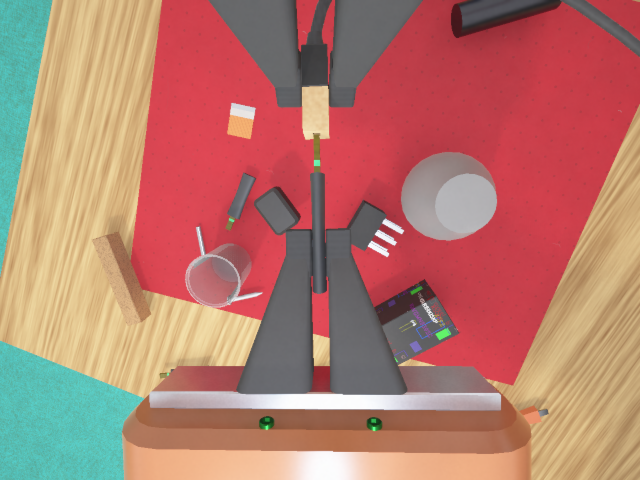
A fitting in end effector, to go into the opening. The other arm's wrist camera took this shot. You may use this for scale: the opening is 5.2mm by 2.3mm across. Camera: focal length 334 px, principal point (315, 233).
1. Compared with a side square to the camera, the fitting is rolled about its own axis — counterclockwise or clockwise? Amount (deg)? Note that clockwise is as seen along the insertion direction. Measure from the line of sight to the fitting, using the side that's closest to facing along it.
Hard to tell from this view: probably between 7° clockwise and 27° counterclockwise. I'd look again from closer, or from another side.

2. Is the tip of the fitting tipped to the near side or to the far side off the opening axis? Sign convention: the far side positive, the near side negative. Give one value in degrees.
0

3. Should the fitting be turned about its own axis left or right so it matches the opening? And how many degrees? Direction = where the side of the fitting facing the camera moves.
Hard to tell from this view: somewhere between 5° left and 29° right. A closer look or another angle would help.

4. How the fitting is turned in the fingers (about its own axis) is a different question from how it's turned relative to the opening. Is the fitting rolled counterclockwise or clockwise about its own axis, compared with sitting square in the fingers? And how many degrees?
Hard to tell from this view: somewhere between 9° clockwise and 25° counterclockwise. I'd look again from closer, or from another side.

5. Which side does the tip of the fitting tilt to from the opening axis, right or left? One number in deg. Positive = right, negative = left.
0
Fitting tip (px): (316, 135)
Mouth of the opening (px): (316, 135)
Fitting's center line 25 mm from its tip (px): (318, 205)
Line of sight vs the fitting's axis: 76°
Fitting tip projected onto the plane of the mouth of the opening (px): (316, 135)
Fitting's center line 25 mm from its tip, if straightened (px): (318, 205)
